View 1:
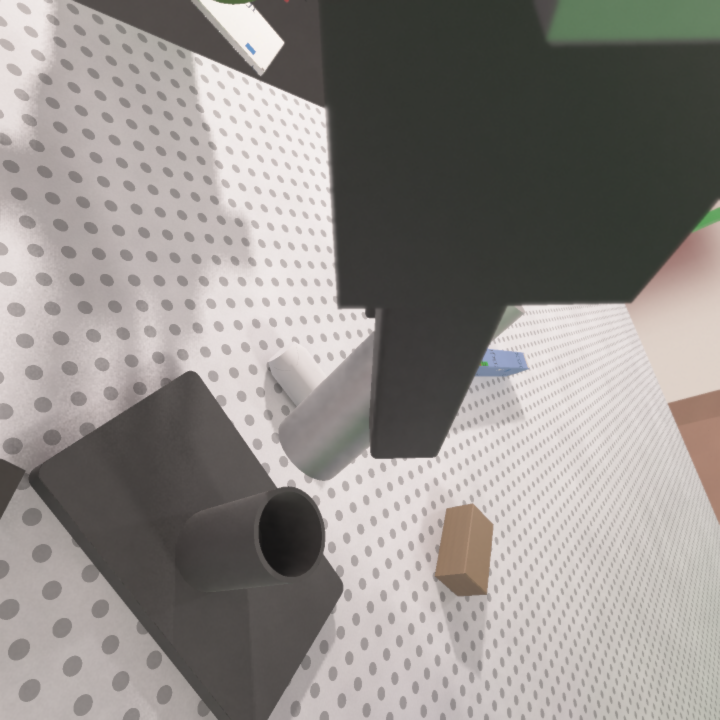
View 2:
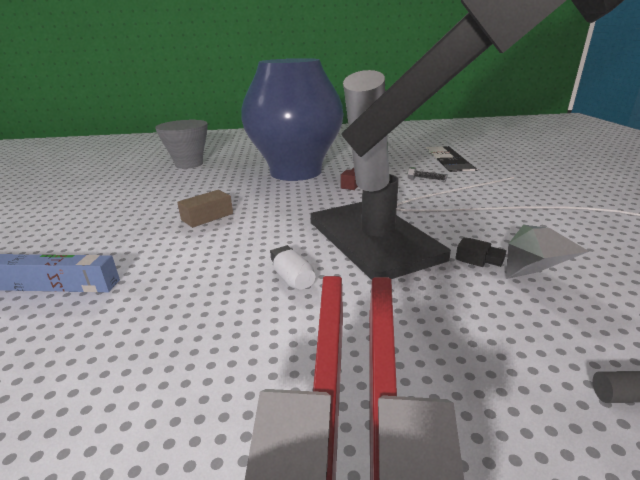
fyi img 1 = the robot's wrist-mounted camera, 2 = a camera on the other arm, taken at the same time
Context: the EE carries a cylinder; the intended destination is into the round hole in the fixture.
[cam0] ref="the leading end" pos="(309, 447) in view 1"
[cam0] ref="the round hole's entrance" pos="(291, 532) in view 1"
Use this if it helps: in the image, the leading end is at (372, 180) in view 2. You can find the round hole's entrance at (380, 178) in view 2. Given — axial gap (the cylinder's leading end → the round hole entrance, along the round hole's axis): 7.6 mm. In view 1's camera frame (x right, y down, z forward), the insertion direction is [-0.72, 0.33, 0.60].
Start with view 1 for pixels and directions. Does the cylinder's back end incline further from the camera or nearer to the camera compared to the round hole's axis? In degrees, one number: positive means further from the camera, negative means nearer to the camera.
8
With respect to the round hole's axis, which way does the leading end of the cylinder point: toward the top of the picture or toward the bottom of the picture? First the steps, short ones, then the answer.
Leading end at (309, 447)
20 mm back along its center line: (350, 410)
If it were straight, that would be at (354, 432)
The difference has a component of 23.2 px toward the top of the picture
At about 3.31 px/mm, that's 23.2 / 3.31 = 7.0 mm
Its back end leans asin(7.0 / 20) = 20° that way, so its leading end points toward the bottom of the picture
Answer: Down
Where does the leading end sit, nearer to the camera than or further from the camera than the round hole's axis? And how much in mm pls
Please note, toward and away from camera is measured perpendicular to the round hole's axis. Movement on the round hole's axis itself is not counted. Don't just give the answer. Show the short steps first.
View 1: leading end at (309, 447), round hole at (291, 532)
View 2: leading end at (372, 180), round hole at (380, 178)
Let g be the gap along the axis, d the offset away from view 1's camera, and s the offset downward in view 1
s ≈ -23.8 mm
In view 1 it looks 9.4 mm out along the axis: 0.65 g + 0.76 d + 0.08 s = 9.4
In view 2 it looks -1.1 mm out along the axis: 0.94 g - 0.04 d + 0.33 s = -1.1
Solving: g = 7.5 mm, d = 8.4 mm
Answer: Further, 8.4 mm
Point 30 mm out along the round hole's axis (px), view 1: (363, 518)
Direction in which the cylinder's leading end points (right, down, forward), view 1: [-0.66, 0.64, 0.39]
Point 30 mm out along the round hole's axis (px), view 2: (382, 141)
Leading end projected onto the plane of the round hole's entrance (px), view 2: (372, 189)
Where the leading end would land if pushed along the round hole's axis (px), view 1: (294, 453)
